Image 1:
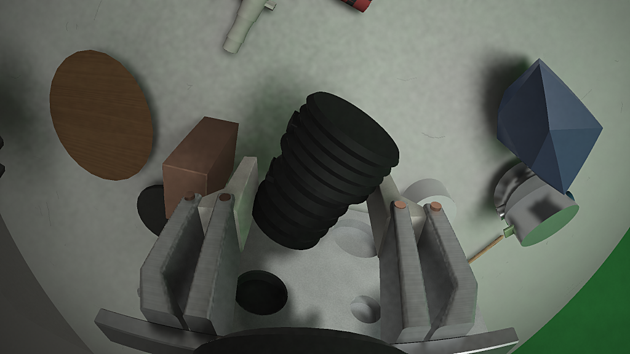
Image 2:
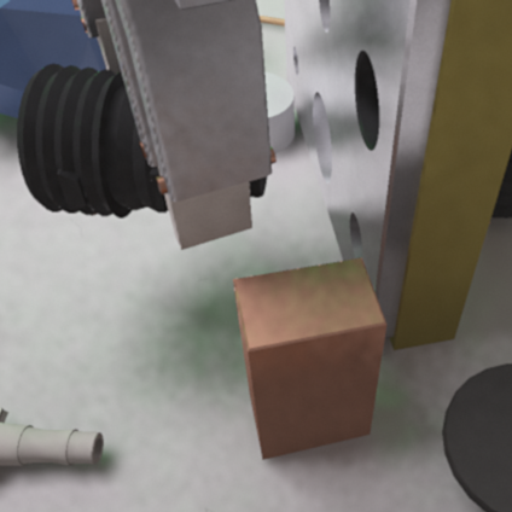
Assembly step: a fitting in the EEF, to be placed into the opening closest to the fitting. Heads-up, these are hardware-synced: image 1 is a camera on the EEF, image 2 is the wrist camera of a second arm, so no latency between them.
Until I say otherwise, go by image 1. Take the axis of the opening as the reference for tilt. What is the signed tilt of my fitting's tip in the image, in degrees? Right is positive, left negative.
-17°
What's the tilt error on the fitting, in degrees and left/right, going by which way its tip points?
17° left
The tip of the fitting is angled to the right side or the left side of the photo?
It is angled to the left side.
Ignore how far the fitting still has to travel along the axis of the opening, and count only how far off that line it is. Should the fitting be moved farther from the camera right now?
No
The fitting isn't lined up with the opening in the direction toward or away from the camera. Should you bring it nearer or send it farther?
Nearer
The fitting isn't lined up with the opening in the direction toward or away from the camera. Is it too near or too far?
Too far
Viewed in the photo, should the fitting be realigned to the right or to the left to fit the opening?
Left
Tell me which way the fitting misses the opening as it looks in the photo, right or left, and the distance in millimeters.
Right, 1.1 millimeters
